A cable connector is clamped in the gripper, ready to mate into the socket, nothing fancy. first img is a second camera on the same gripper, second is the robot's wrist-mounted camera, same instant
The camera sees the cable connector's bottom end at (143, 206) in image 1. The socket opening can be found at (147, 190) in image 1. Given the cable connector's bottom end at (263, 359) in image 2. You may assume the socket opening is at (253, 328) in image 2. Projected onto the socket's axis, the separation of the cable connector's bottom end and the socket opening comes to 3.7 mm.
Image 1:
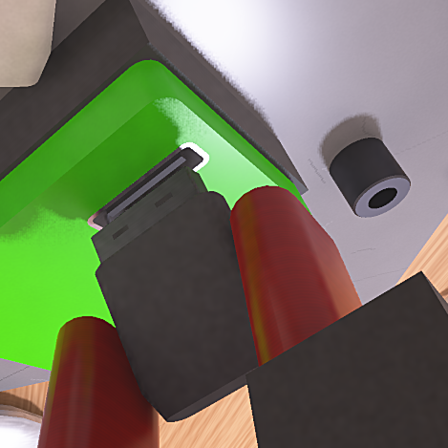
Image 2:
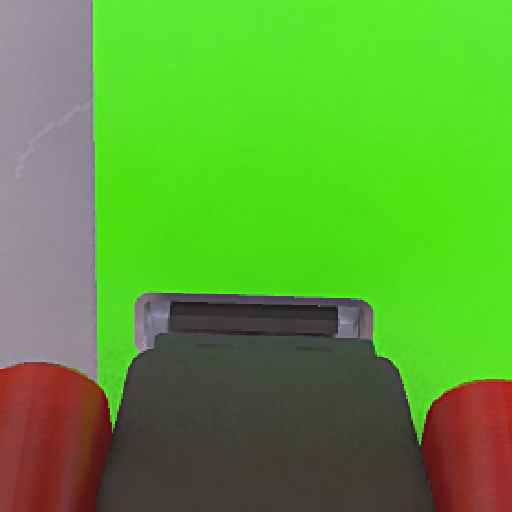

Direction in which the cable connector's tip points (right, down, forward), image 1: [-0.37, -0.82, 0.45]
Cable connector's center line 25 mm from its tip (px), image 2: (265, 483)
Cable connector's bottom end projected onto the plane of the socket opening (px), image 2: (263, 339)
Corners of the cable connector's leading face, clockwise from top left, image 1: (89, 237), (185, 164), (200, 173), (106, 243)
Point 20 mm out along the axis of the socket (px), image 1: (180, 274)
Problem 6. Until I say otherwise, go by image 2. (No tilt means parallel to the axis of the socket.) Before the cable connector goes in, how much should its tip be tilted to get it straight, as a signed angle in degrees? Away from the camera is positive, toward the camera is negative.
-9°
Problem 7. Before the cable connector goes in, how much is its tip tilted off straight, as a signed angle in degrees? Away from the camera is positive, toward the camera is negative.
+9°
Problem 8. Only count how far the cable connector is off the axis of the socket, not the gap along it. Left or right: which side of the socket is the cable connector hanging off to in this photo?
right
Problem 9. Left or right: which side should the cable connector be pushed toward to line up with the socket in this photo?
left
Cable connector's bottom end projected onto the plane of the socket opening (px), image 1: (138, 191)
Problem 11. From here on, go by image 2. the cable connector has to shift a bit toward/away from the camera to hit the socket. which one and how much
toward, 1.4 mm
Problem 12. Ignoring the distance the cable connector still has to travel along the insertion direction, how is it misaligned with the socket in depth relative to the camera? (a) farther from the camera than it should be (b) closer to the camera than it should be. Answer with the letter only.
a
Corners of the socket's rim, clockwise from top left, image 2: (143, 299), (365, 307), (362, 356), (143, 349)
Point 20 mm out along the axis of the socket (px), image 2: (250, 444)
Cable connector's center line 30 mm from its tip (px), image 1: (209, 349)
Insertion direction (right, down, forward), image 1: [-0.29, -0.77, 0.57]
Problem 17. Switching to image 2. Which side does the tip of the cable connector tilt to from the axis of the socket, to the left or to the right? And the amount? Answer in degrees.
Left, 1 deg
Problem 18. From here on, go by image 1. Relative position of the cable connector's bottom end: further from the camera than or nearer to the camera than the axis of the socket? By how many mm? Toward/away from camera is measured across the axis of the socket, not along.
Nearer, 0.8 mm
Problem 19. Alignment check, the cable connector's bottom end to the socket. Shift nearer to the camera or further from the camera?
Further
